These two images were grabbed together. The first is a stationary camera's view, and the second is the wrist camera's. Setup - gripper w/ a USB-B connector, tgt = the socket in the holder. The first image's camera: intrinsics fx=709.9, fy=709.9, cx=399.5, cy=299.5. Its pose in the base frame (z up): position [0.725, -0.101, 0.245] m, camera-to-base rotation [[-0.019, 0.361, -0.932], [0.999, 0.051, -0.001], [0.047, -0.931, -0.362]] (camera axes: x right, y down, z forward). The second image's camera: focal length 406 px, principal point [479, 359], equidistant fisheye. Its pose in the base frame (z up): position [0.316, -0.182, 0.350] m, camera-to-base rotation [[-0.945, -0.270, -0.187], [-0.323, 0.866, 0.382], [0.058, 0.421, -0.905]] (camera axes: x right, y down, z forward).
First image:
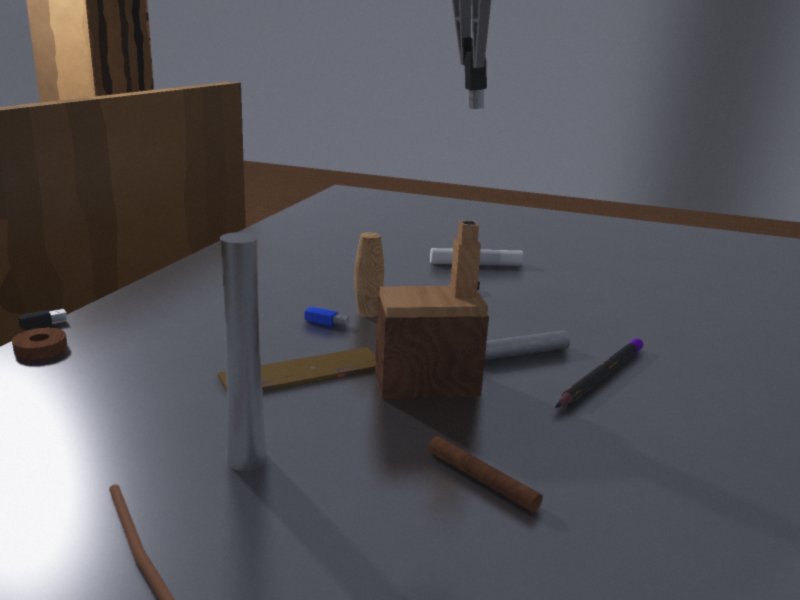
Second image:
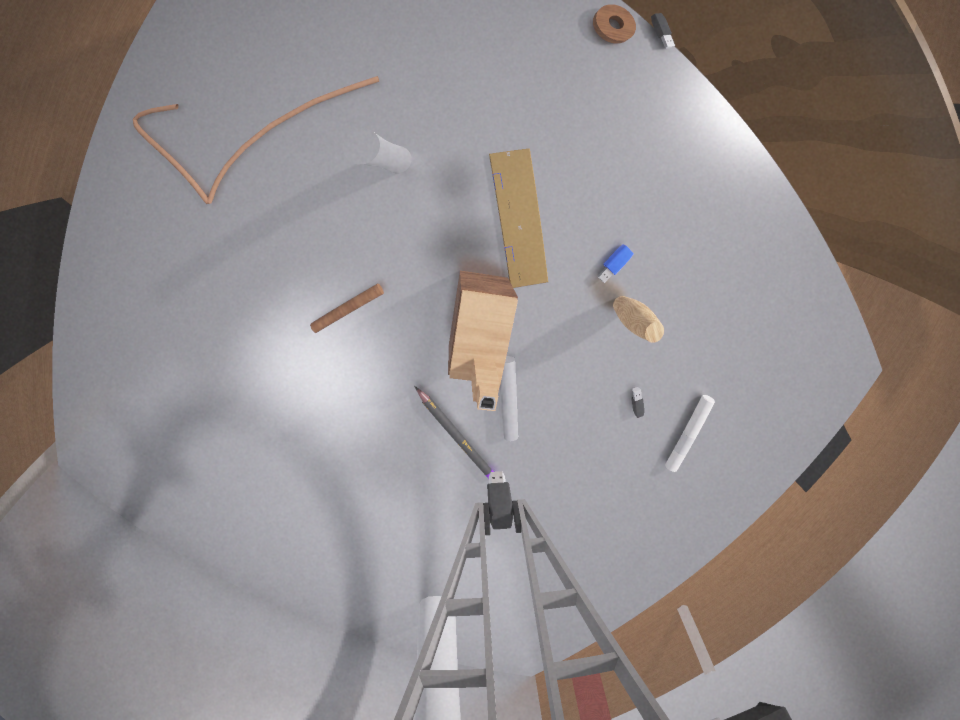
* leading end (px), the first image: [476, 108]
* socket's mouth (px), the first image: [468, 222]
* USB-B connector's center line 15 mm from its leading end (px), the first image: [475, 83]
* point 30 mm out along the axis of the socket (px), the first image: [472, 179]
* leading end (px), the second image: [496, 477]
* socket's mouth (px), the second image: [487, 402]
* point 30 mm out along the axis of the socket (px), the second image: [491, 428]
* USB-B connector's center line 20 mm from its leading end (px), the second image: [499, 501]
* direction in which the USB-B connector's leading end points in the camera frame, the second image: [-0.03, -0.30, 0.95]
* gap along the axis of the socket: 76.3 mm
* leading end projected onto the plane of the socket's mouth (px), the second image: [485, 400]
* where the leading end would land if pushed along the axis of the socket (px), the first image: [466, 223]
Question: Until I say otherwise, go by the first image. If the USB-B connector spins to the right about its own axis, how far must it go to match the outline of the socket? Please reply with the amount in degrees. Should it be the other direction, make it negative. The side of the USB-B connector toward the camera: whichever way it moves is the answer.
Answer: -13
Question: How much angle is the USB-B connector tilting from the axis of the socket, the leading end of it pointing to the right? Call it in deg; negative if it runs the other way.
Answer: 6
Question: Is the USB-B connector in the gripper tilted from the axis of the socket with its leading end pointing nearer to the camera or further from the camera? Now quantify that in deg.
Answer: 5° further
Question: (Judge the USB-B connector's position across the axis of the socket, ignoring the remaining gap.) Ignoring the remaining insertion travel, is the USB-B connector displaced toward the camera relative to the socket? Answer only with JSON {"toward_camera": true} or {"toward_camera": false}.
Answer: {"toward_camera": true}
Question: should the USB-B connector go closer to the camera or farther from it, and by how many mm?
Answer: farther from the camera, 2.1 mm
